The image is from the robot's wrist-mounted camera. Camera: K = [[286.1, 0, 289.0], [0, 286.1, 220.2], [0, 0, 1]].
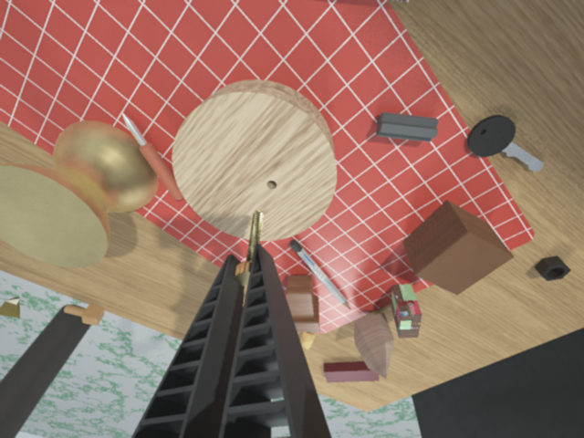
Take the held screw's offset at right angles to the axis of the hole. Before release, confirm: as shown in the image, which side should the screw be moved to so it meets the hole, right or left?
Right
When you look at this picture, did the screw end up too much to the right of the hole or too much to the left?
left
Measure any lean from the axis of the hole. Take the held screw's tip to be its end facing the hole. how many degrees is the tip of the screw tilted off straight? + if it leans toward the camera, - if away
+11°
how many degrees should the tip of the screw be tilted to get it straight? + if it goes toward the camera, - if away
-11°
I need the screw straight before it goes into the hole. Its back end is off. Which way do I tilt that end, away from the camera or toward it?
Toward the camera.
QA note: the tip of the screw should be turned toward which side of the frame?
Right
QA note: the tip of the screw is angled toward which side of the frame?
Left
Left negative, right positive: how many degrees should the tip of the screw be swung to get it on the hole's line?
6°
